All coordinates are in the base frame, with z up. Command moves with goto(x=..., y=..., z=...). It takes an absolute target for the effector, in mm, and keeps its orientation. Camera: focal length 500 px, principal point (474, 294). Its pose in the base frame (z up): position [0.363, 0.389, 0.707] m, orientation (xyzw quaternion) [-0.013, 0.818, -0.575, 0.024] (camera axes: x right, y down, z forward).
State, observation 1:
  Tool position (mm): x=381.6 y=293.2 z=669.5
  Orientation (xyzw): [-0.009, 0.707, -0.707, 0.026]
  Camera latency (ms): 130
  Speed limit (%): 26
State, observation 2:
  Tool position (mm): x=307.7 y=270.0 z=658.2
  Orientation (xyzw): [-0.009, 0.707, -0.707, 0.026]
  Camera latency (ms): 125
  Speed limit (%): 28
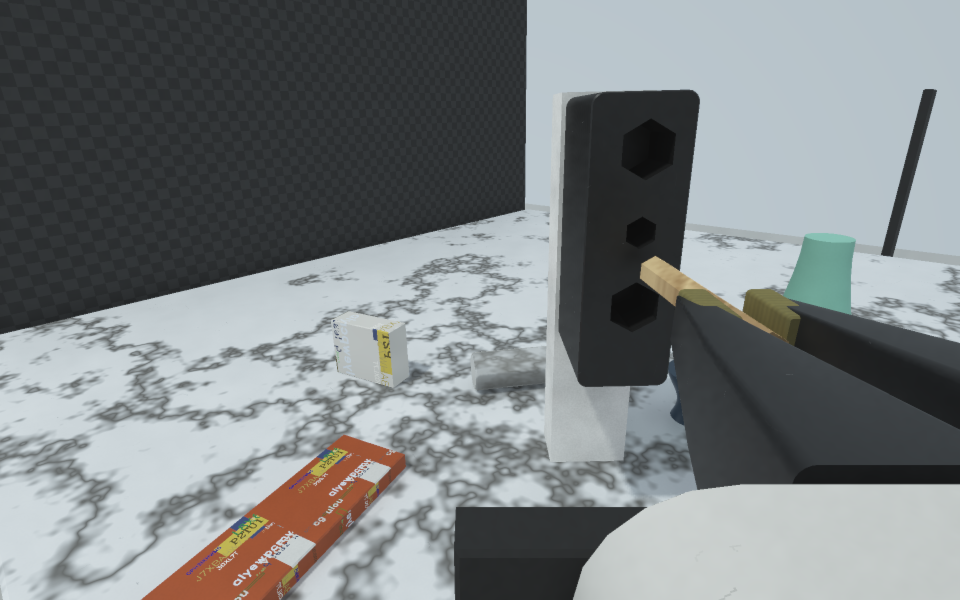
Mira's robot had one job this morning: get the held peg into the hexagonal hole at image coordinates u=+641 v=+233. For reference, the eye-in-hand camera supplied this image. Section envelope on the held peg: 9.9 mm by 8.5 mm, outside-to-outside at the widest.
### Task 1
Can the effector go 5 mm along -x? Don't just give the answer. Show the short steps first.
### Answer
Now at x=307.7 y=270.0 z=658.2
Move by x=-5.0 y=0.0 z=0.0
x: 307.7 - 5.0 = 302.7
y: 270.0 + 0.0 = 270.0
z: 658.2 + 0.0 = 658.2
So: goto(x=302.7, y=270.0, z=658.2)

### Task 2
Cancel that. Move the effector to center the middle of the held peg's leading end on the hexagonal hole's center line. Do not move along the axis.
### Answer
goto(x=309.7, y=270.1, z=668.5)

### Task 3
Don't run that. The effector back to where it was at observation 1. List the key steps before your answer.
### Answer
Now at x=307.7 y=270.0 z=658.2
Move by x=73.9 y=23.2 z=11.3
x: 307.7 + 73.9 = 381.6
y: 270.0 + 23.2 = 293.2
z: 658.2 + 11.3 = 669.5
So: goto(x=381.6, y=293.2, z=669.5)

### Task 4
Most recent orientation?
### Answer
[-0.009, 0.707, -0.707, 0.026]
